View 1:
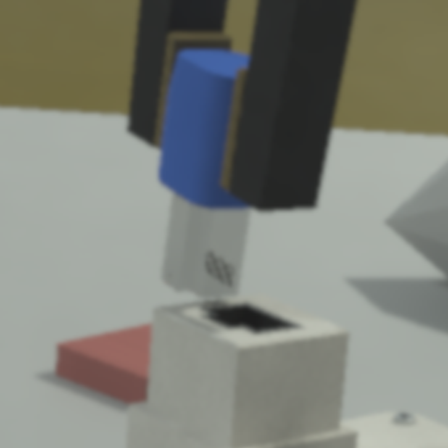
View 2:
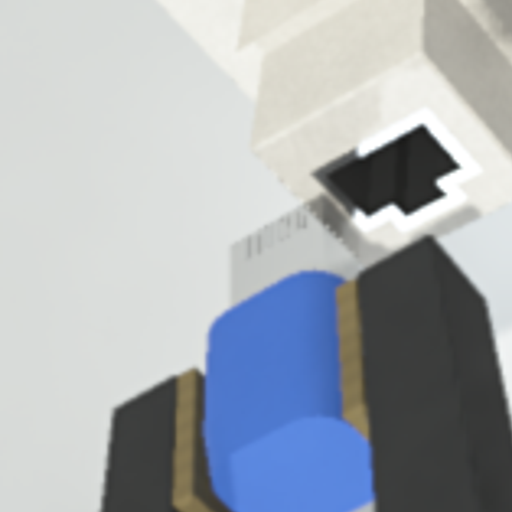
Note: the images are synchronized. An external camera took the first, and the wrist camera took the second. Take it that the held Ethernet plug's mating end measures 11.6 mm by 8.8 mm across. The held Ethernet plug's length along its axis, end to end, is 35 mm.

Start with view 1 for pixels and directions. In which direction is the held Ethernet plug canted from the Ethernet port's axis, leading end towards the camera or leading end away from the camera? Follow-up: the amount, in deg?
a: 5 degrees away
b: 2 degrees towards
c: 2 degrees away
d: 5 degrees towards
a

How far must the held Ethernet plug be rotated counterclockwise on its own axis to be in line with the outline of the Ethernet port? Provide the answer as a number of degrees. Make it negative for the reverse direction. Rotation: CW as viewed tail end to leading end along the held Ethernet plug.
3

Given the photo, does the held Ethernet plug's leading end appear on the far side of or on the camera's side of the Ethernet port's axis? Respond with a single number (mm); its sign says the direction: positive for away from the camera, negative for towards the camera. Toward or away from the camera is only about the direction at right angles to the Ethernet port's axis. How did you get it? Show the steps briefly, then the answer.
View 1: leading end at (199, 284), Ethernet port at (251, 318)
View 2: leading end at (294, 239), Ethernet port at (394, 171)
Let g be the gap along the axis, d the offset away from view 1's camera, and s the offset to the right in view 1
s ≈ -8.2 mm
In view 1 it looks 4.6 mm out along the axis: 0.96 g + 0.28 d = 4.6
In view 2 it looks -10.1 mm across the axis (right is positive): -1.0 d - 0.02 s = -10.1
Solving: g = 1.8 mm, d = 10.3 mm
=> 10.3

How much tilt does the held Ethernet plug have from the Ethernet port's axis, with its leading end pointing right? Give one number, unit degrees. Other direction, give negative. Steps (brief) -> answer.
Leading end at (199, 284)
30 mm back along its center line: (226, 96)
If it were straight, that would be at (213, 90)
The difference has a component of 13.8 px right
At about 6.75 px/mm, that's 13.8 / 6.75 = 2.0 mm
Its tail end leans asin(2.0 / 30) = 4° that way, so its leading end points left
=> -4
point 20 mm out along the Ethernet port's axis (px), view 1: (261, 187)
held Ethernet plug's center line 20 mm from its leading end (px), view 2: (298, 368)
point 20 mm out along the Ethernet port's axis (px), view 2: (387, 308)
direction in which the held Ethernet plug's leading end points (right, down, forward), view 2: [-0.04, -0.69, 0.72]
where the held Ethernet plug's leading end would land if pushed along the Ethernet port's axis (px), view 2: (295, 227)
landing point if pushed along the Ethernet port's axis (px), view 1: (198, 295)
